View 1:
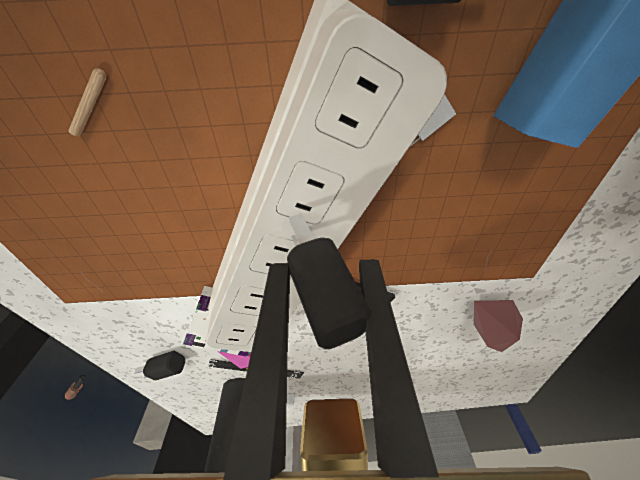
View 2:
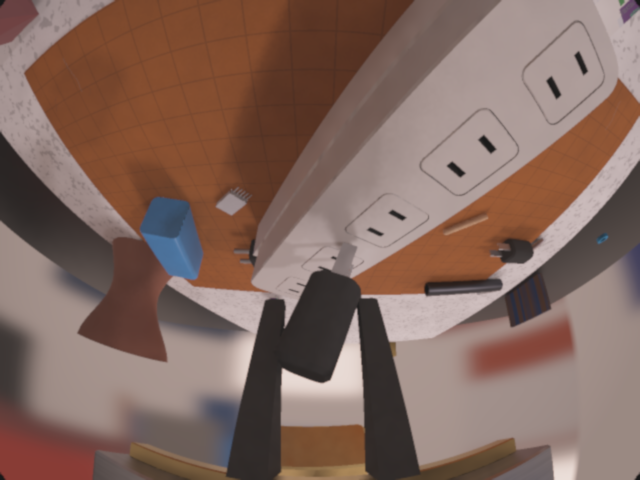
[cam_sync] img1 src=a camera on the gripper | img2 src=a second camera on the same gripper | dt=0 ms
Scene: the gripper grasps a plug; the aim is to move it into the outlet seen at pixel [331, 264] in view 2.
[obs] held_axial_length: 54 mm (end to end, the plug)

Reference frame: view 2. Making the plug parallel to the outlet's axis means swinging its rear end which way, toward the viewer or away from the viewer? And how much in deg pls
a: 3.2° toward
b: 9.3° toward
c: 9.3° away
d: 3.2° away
c
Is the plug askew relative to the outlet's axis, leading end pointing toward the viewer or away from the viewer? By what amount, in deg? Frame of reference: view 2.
away, 9.3°
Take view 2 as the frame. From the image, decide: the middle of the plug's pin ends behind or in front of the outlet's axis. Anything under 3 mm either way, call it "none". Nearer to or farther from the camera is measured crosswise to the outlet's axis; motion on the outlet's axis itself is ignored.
in front
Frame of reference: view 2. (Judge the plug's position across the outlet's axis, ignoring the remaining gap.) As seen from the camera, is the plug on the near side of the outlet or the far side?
near
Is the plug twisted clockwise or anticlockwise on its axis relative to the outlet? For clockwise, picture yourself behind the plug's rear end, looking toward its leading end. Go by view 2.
anticlockwise
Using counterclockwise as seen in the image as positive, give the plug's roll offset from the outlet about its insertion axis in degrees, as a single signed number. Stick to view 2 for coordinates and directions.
29.8
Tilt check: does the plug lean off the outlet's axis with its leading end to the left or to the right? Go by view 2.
right
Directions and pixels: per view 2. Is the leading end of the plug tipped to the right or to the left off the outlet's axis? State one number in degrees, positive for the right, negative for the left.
14.2
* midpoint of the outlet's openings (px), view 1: (309, 195)
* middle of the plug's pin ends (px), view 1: (296, 225)
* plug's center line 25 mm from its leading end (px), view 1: (316, 268)
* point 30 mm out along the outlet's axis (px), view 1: (317, 243)
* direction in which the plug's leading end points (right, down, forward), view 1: [-0.37, -0.73, 0.58]
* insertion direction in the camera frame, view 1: [-0.12, -0.68, 0.73]
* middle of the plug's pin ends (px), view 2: (348, 254)
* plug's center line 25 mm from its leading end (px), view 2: (330, 302)
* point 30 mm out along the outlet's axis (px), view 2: (325, 324)
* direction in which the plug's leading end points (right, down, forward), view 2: [0.35, -0.69, 0.64]
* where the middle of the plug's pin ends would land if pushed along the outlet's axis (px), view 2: (349, 250)
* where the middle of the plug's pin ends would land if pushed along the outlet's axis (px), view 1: (295, 222)
